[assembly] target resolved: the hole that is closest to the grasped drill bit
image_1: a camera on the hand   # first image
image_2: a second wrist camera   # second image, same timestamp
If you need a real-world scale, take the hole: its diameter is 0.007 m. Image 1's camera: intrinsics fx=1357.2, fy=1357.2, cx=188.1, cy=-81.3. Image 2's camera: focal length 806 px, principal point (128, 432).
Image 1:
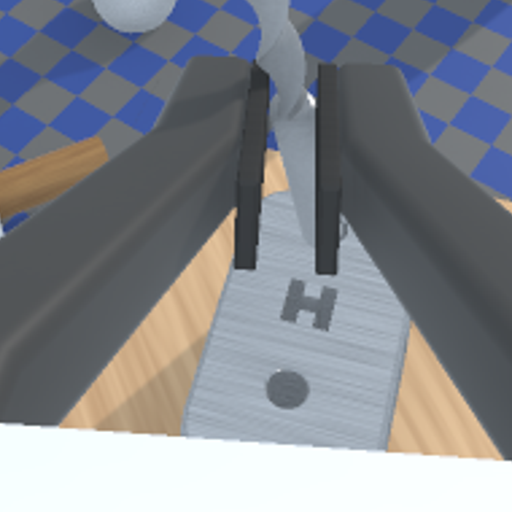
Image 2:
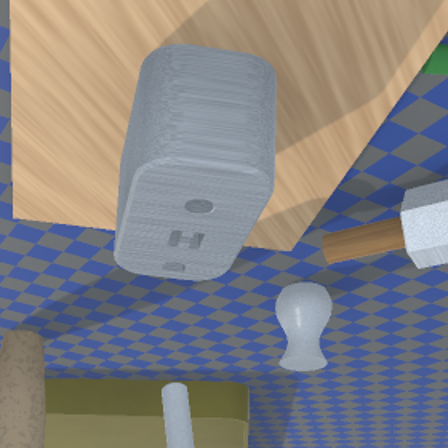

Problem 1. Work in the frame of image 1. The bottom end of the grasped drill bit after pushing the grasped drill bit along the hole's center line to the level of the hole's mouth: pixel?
(310, 398)
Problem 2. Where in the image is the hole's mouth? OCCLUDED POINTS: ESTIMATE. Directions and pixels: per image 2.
(199, 207)
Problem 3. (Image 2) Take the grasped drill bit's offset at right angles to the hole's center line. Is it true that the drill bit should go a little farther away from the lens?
Yes
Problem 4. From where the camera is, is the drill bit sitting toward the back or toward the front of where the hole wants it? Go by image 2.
front
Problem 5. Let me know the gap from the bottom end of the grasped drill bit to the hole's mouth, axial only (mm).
46 mm
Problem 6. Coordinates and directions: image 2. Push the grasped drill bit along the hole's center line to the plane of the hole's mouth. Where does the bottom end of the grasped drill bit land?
(183, 203)
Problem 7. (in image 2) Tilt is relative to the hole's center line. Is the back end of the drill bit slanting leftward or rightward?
It slants rightward.
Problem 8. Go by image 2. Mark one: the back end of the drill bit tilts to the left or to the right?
right
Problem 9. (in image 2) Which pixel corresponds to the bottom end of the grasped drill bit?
(173, 387)
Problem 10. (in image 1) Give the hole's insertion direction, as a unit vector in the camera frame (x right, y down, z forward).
[0.02, 0.75, 0.66]
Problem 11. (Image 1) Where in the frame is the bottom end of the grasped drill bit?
(322, 231)
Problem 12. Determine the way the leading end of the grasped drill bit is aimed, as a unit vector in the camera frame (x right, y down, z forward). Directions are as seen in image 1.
[0.18, 0.63, 0.76]
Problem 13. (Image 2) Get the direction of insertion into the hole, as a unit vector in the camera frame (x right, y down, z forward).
[0.06, -0.97, 0.25]
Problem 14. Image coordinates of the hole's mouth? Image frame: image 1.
(287, 388)
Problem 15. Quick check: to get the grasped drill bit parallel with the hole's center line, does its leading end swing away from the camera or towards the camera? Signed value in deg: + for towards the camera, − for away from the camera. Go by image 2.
10
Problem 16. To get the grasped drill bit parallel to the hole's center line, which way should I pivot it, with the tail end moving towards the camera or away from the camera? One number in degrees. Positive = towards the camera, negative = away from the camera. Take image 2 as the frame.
-10
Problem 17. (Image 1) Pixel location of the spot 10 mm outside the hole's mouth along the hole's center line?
(288, 356)
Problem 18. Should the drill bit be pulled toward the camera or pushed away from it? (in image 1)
pushed
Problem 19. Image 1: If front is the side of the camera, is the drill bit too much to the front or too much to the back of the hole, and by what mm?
Too much to the front, 1 mm.
